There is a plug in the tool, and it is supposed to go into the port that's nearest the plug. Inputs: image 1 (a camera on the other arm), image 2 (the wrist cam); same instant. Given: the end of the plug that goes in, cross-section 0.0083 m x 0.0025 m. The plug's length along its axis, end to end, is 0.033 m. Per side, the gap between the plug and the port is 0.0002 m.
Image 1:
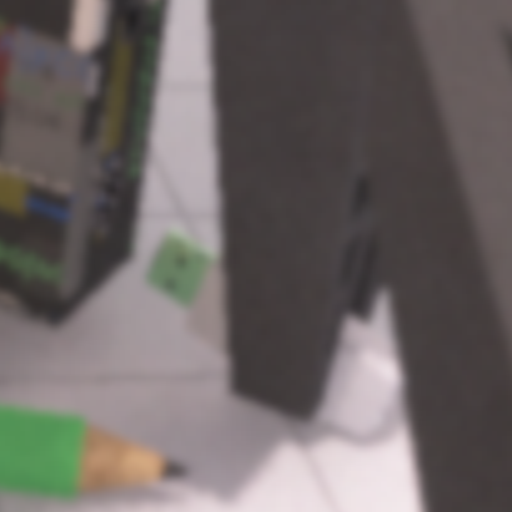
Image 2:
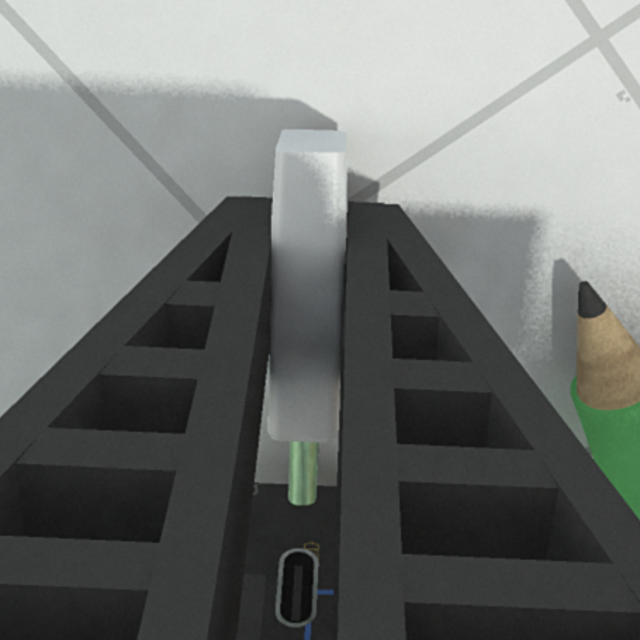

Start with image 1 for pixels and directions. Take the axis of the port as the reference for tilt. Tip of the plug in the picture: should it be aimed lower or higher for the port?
lower
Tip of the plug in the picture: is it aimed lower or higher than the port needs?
higher
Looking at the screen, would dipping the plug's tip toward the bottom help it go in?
Yes
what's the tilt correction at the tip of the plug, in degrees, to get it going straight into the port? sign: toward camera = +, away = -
-8.4°
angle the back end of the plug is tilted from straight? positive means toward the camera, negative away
-8.4°
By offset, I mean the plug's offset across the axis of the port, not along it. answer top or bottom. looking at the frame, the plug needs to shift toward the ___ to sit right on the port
top
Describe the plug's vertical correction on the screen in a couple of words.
Move it up
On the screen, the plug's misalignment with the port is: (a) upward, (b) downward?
(b) downward
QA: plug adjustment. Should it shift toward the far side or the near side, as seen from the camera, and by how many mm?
Near side, 2.7 mm
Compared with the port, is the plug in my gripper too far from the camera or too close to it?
It's too far from the camera.
